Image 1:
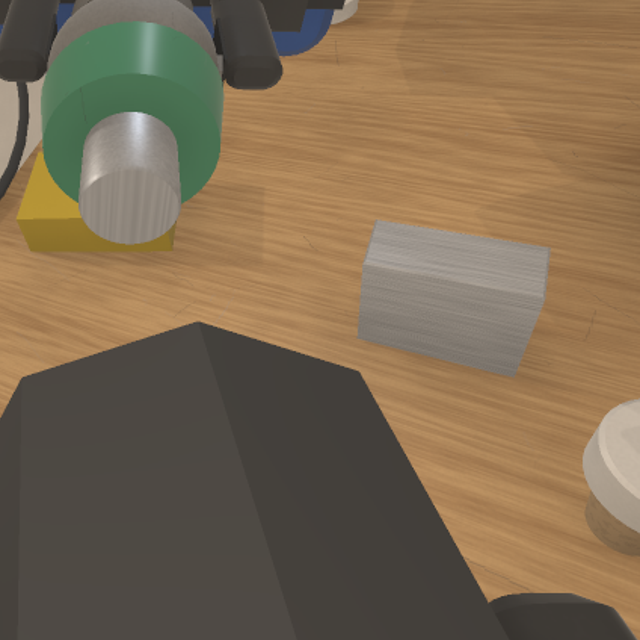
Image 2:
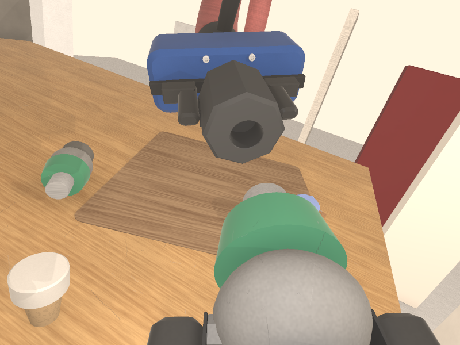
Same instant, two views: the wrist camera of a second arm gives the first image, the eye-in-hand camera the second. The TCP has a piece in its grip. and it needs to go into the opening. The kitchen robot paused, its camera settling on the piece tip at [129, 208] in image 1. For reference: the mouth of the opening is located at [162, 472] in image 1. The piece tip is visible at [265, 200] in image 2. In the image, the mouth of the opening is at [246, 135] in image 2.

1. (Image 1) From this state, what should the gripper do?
Tilt the piece's rear end 9° left and 8° away from the camera, pivoting on its tip. Move the piece 3.2 mm left and 3.3 mm away from the camera. Then slide it straight in.
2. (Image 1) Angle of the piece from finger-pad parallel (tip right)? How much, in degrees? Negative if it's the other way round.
0
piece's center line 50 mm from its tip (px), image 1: [131, 72]
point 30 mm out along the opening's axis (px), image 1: [131, 310]
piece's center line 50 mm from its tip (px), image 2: [290, 323]
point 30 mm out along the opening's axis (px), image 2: [257, 168]
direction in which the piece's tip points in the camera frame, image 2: [-0.02, -0.55, 0.84]
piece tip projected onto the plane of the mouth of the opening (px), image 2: [242, 129]
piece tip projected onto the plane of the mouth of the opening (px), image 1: [184, 451]
